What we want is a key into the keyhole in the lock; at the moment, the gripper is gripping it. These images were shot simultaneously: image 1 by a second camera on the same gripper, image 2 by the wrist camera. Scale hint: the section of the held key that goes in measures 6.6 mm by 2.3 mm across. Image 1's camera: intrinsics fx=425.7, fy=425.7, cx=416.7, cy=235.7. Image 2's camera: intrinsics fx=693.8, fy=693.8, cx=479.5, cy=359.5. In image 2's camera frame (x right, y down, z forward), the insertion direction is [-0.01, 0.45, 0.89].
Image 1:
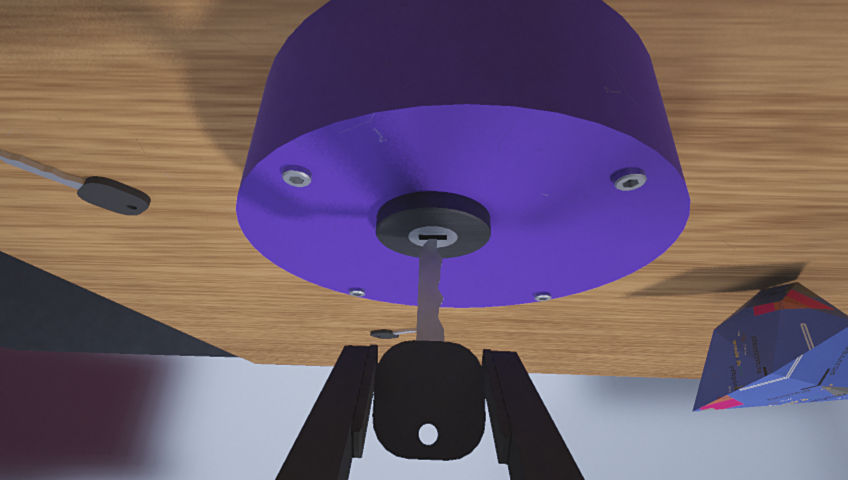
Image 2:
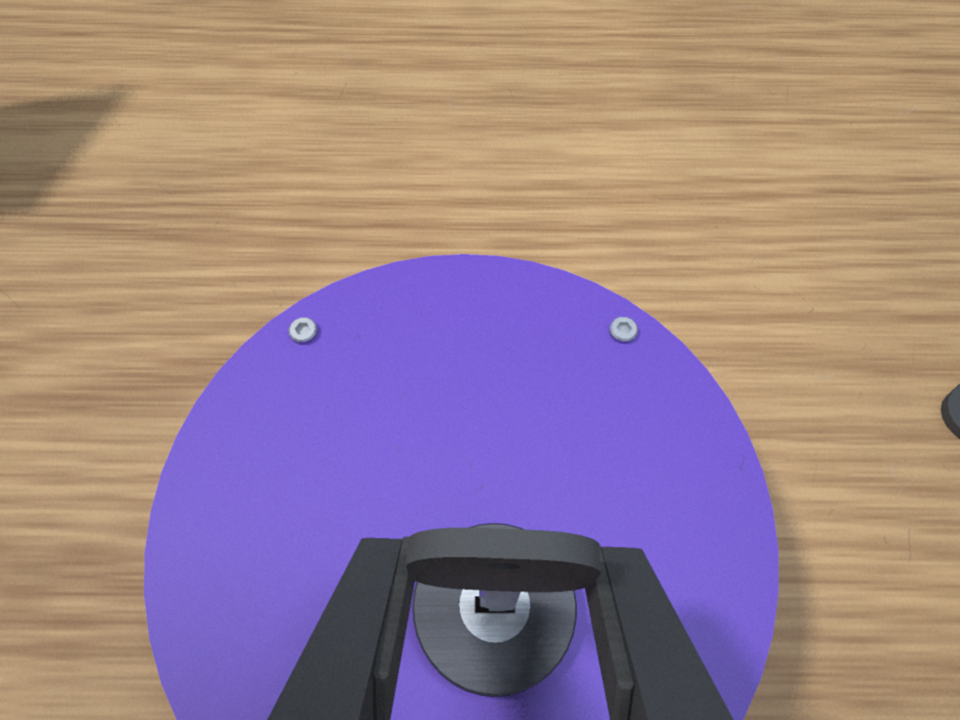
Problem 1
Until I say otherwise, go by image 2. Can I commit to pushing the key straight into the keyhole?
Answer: No. Roll the key 2 deg anticlockwise, as seen from its tail end. Then guide it straight in.
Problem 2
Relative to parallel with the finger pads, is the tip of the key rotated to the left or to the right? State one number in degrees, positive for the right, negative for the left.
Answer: 0
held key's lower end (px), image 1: (432, 240)
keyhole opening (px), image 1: (432, 237)
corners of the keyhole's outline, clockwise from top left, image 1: (418, 234), (447, 234), (446, 240), (418, 239)
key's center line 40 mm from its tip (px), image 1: (428, 409)
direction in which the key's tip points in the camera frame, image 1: [0.04, -0.90, 0.43]
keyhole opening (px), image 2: (494, 604)
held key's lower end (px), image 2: (494, 604)
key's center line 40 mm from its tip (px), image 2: (502, 560)
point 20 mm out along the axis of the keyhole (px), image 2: (498, 586)
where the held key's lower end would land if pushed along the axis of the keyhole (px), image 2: (494, 604)
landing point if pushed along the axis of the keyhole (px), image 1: (432, 237)
